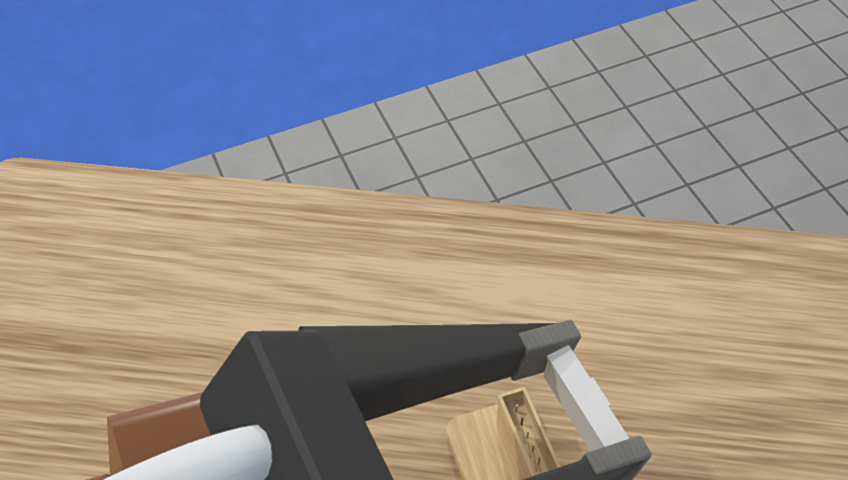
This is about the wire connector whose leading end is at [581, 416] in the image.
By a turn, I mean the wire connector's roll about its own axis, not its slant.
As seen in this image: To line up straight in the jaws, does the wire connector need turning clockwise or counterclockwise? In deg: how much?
clockwise, 4.2°

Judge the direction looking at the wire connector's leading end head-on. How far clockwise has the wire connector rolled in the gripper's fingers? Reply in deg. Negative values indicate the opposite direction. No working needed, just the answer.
+4.2

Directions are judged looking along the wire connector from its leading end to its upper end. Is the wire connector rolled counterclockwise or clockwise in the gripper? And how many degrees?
clockwise, 4.2°
